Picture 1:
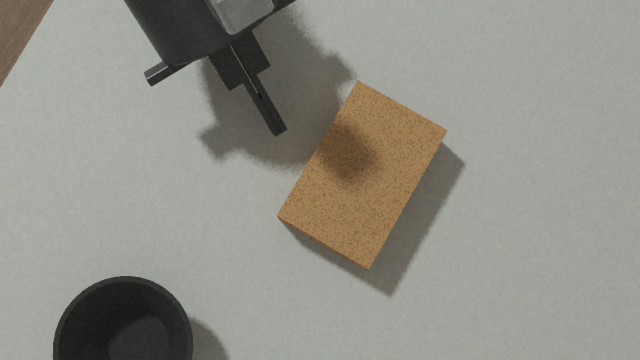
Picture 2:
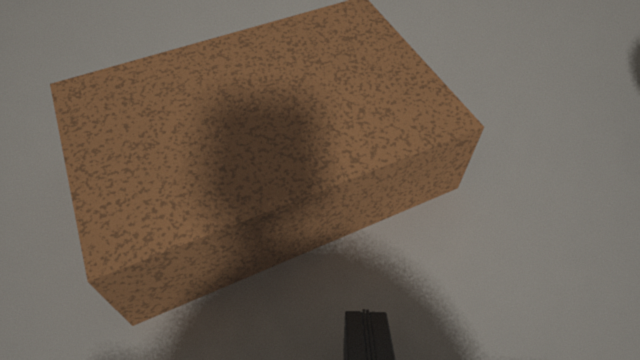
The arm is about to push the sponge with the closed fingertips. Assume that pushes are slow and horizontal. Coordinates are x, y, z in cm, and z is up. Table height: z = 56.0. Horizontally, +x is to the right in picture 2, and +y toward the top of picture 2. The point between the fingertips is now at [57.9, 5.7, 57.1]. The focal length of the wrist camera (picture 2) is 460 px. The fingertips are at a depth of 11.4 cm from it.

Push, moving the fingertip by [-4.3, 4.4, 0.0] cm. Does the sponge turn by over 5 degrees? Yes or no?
Yes

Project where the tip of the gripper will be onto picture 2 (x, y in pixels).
[216, 185]

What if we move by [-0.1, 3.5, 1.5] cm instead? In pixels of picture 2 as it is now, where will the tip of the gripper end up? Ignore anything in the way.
[357, 178]
